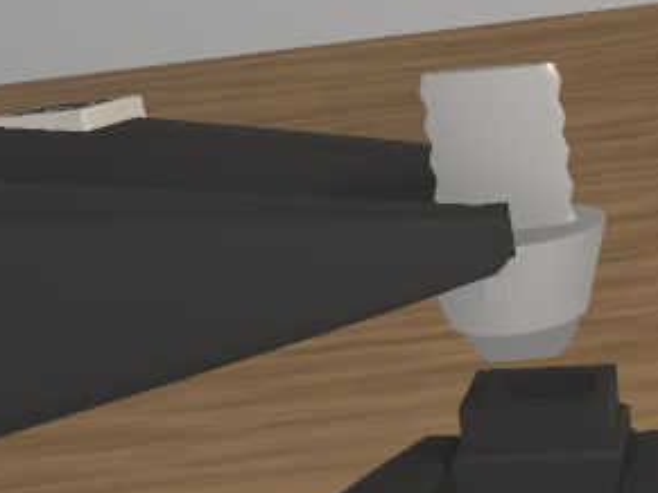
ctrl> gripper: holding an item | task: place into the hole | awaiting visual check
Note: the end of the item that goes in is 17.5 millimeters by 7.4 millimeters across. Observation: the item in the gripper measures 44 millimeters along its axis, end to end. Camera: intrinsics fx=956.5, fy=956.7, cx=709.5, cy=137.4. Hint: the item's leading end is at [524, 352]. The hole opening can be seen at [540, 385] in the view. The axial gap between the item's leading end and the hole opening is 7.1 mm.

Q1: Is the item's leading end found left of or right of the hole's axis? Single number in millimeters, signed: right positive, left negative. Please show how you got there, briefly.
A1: Leading end at [524, 352], hole at [540, 385]
Gap along the axis ≈ 7.1 mm
Pushed straight in, it lands at [529, 394]
Its miss has a component of 12.0 px left
Scale that way ≈ 6.56 px/mm
Offset = 12.0 / 6.56 = 1.8 mm
=> -1.8
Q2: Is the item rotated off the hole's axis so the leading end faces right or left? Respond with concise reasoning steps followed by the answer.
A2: Leading end at [524, 352]
30 mm back along its center line: [500, 161]
If it were straight, that would be at [506, 163]
The difference has a component of 5.7 px left
At about 7.0 px/mm, that's 5.7 / 7.0 = 0.8 mm
Its back end leans asin(0.8 / 30) = 2° that way, so its leading end points right
=> Right
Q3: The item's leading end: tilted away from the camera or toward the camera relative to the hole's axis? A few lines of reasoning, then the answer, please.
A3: If it were straight, the item would be seen about 64° from end-on
It's seen about 68° from end-on
Its back end leans 68 - 64 = 4° away from the camera, so its leading end points toward the camera
=> Toward
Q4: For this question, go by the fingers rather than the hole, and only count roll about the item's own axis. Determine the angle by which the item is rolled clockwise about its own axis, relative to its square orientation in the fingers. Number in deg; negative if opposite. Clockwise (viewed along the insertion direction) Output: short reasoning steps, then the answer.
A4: Across its leading end, its midline runs from [486, 356] to [563, 349]
Square in the fingers, that would run from [486, 356] to [563, 349]
So it's rolled about 0°
=> 0
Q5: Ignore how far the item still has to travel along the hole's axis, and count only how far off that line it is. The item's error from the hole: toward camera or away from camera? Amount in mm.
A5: Toward camera, 2.3 mm.
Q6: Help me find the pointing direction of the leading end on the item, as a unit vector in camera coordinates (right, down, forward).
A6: [0.08, 0.98, 0.19]
